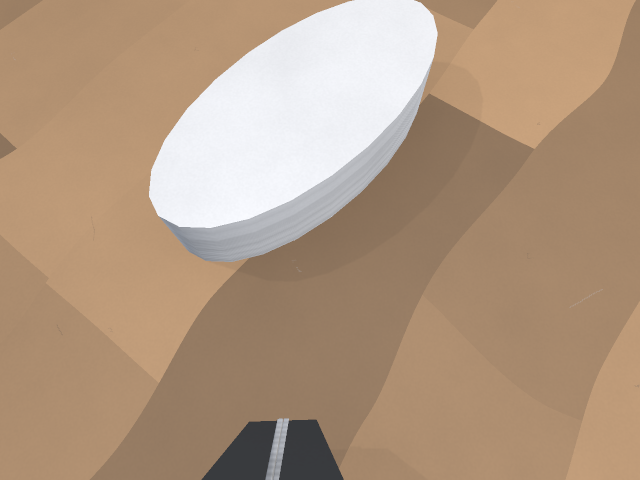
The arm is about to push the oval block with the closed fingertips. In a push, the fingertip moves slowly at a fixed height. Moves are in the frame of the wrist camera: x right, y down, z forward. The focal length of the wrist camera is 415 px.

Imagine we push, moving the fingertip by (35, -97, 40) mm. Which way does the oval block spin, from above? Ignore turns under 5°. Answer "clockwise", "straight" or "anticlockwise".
anticlockwise
